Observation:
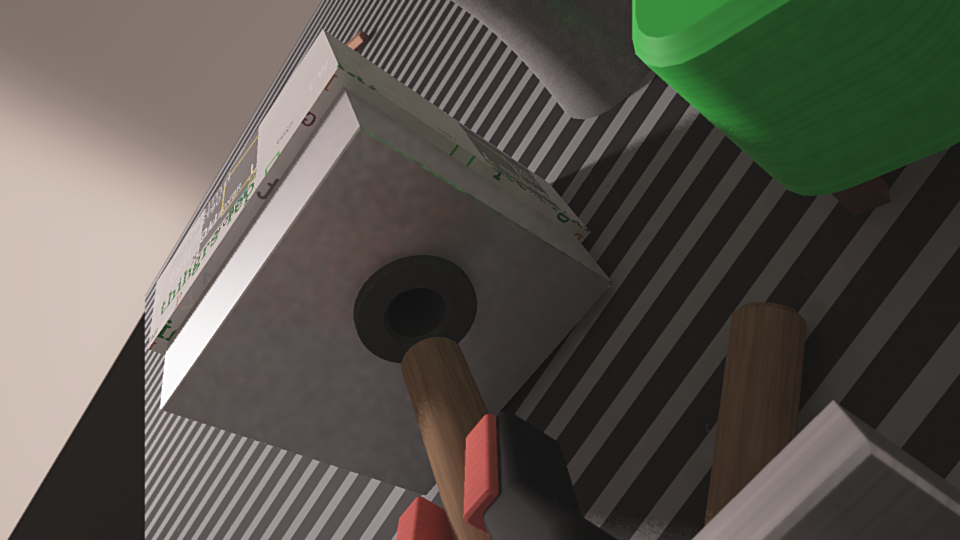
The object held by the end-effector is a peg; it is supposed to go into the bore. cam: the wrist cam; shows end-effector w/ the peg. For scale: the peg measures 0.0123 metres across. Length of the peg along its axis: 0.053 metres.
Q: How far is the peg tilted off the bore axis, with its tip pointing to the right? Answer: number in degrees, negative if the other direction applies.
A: 0
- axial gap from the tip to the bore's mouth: 13.6 mm
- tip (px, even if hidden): (430, 358)
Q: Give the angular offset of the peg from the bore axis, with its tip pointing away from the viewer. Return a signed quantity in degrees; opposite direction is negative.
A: 0
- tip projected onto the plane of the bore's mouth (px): (416, 319)
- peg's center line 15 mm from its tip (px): (450, 410)
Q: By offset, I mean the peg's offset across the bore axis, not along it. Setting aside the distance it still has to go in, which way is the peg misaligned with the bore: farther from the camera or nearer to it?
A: Farther
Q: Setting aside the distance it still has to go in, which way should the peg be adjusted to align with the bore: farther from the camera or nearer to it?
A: Nearer
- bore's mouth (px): (417, 315)
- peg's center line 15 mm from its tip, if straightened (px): (450, 410)
